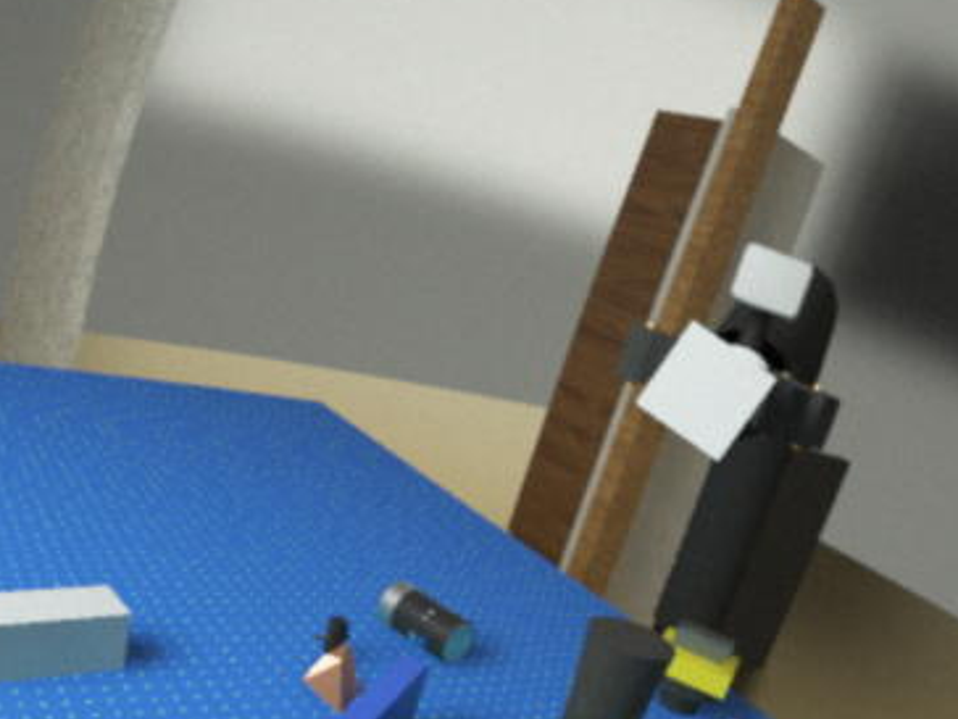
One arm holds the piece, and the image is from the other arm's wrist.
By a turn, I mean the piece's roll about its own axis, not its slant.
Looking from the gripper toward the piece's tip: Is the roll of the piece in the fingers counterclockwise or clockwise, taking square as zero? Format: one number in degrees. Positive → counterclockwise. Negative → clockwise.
14.8
